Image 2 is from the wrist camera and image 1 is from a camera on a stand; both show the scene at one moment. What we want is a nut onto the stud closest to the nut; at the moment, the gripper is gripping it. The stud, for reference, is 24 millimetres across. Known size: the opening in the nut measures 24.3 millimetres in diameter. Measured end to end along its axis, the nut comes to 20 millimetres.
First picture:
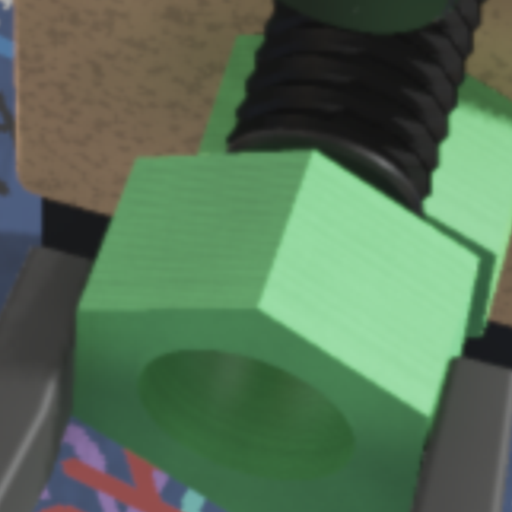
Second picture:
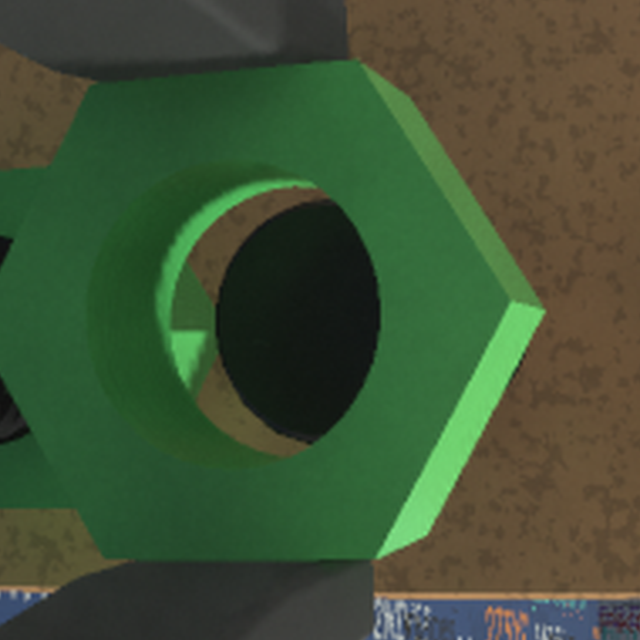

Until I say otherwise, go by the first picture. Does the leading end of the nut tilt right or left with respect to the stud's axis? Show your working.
Leading end at [299, 260]
20 mm back along its center line: [246, 412]
If it were straight, that would be at [250, 420]
The difference has a component of 5.4 px left
At about 9.4 px/mm, that's 5.4 / 9.4 = 0.6 mm
Its rear end leans asin(0.6 / 20) = 2° that way, so its leading end points right
Answer: Right

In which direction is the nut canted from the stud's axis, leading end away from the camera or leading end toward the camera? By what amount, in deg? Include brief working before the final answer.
Leading end at [299, 260]
20 mm back along its center line: [246, 412]
If it were straight, that would be at [250, 420]
The difference has a component of 5.6 px toward the camera
At about 4.03 px/mm, that's 5.6 / 4.03 = 1.4 mm
Its rear end leans asin(1.4 / 20) = 4° that way, so its leading end points away from the camera
Answer: Away, 4°
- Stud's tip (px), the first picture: [319, 197]
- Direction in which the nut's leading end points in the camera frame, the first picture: [0.30, -0.72, 0.63]
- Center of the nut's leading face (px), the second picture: [298, 321]
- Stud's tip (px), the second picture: [326, 321]
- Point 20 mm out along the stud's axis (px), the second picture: [249, 321]
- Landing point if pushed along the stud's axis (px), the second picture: [327, 321]
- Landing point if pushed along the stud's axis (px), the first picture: [319, 196]
